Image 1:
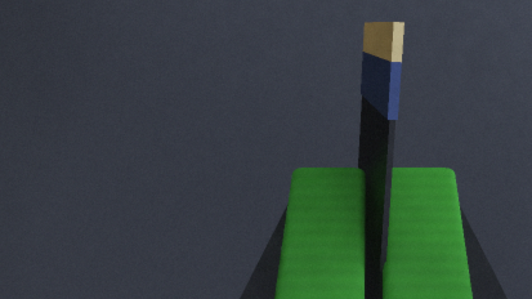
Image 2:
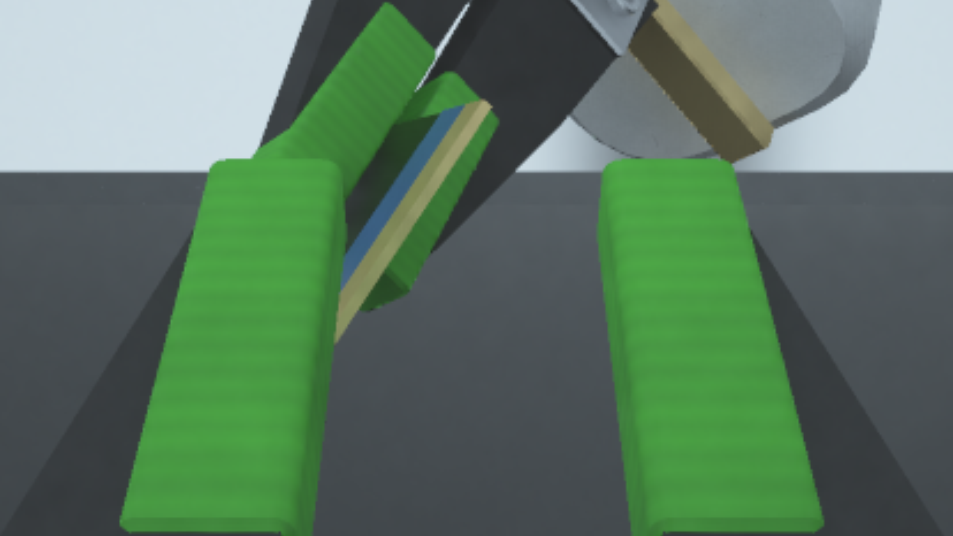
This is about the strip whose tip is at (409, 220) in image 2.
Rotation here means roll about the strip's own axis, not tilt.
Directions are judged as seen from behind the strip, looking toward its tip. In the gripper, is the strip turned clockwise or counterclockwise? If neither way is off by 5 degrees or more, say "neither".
Clockwise

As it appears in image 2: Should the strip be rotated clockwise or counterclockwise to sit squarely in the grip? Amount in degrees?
7 degrees clockwise

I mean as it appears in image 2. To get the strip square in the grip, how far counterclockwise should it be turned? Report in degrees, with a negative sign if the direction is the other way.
-7
